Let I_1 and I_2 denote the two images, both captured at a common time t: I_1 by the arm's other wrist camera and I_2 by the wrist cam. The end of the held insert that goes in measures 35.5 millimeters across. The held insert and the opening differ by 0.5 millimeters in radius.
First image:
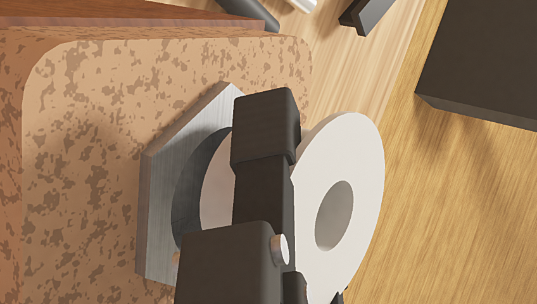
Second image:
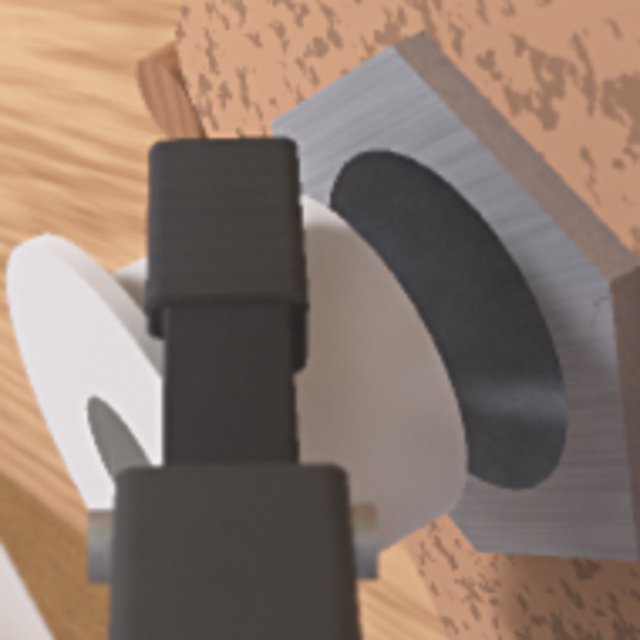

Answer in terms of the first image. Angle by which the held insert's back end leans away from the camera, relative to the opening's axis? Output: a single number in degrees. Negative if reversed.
-1
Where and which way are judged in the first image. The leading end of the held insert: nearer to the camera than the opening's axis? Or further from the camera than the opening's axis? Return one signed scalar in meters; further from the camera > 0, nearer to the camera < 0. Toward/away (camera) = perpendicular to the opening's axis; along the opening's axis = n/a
-0.001
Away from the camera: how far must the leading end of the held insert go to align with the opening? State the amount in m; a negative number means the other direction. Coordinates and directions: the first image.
+0.001
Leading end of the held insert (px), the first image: [248, 187]
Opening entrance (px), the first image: [221, 195]
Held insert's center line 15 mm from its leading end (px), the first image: [297, 203]
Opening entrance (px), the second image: [437, 322]
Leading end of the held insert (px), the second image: [350, 356]
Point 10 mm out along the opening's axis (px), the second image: [354, 366]
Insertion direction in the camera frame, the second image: [0.85, -0.42, 0.33]
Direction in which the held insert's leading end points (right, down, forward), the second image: [0.85, -0.43, 0.31]
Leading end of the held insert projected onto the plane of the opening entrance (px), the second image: [415, 322]
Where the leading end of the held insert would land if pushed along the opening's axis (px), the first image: [224, 179]
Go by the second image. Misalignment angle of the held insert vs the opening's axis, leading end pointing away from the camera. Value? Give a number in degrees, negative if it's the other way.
-1
